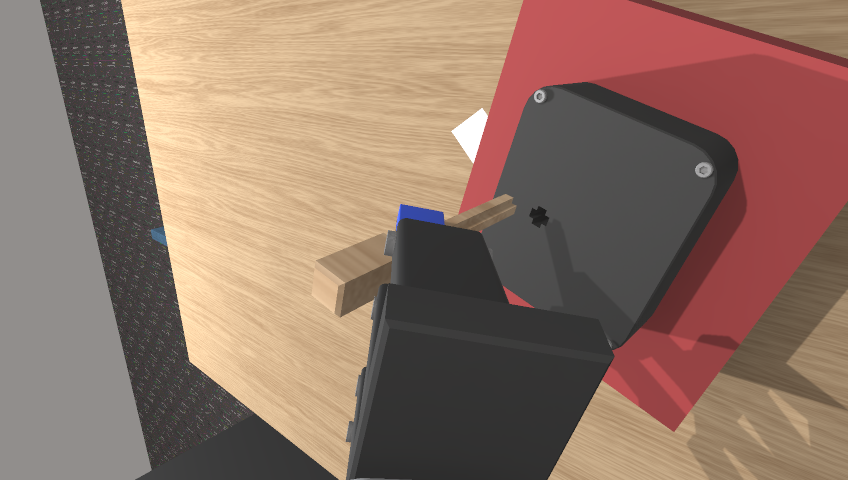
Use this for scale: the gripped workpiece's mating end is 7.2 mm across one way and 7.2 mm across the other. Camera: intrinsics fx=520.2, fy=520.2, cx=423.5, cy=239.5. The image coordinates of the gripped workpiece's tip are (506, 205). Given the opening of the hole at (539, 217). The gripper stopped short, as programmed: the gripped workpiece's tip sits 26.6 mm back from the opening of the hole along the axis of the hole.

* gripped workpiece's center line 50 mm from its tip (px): (408, 251)
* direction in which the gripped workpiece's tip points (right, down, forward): [0.64, -0.29, 0.71]
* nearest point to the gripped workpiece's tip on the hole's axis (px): (499, 234)
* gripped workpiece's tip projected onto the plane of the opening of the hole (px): (546, 189)
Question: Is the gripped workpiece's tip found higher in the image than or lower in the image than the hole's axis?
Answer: higher
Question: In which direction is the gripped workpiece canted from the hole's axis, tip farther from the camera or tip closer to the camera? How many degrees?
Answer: farther, 1°
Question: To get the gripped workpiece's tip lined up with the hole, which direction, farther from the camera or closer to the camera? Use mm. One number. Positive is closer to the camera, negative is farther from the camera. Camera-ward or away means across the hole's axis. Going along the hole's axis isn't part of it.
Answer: -7.4
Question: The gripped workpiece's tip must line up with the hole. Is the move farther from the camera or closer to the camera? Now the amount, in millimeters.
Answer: farther, 7.4 mm
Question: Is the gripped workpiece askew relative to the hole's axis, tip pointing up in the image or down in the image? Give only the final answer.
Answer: up
